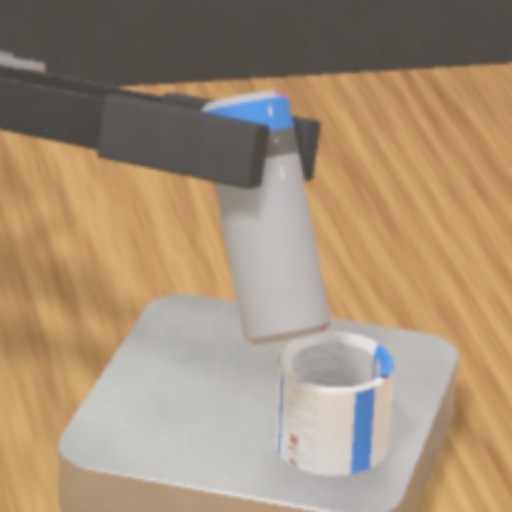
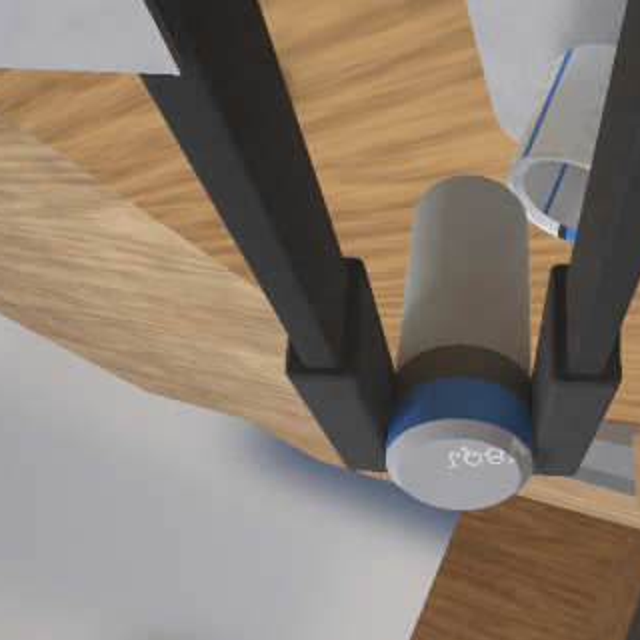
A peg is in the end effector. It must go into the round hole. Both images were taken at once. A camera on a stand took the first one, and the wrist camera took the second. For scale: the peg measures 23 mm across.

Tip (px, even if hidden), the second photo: (471, 220)
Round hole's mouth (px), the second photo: (572, 205)
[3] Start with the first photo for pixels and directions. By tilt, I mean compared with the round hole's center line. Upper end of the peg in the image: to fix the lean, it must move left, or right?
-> right
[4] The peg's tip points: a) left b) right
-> b
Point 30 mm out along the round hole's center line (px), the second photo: (522, 330)
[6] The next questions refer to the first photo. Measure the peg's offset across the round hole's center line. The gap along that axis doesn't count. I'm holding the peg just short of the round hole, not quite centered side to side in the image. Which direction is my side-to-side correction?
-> Rightward.
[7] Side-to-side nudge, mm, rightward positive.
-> 12.6 mm
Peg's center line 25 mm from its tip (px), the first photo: (270, 242)
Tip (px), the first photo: (289, 337)
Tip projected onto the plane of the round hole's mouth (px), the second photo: (496, 160)
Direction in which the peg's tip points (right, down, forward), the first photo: [0.19, 0.98, 0.02]
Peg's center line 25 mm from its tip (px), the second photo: (467, 306)
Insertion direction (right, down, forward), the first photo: [-0.06, 0.87, 0.48]
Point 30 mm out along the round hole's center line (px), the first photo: (341, 262)
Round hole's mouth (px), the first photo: (336, 360)
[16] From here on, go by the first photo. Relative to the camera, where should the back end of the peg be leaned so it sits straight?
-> Toward the camera
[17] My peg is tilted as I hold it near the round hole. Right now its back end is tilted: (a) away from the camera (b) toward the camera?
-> a
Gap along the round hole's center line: 14.3 mm
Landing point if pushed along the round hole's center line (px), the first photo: (287, 384)
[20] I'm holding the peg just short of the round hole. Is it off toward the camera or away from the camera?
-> It's off toward the camera.
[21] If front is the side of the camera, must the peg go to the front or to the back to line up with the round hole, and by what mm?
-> To the back, 13.2 mm.
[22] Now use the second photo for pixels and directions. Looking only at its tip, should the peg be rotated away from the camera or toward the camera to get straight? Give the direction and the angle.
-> Toward the camera, 28°
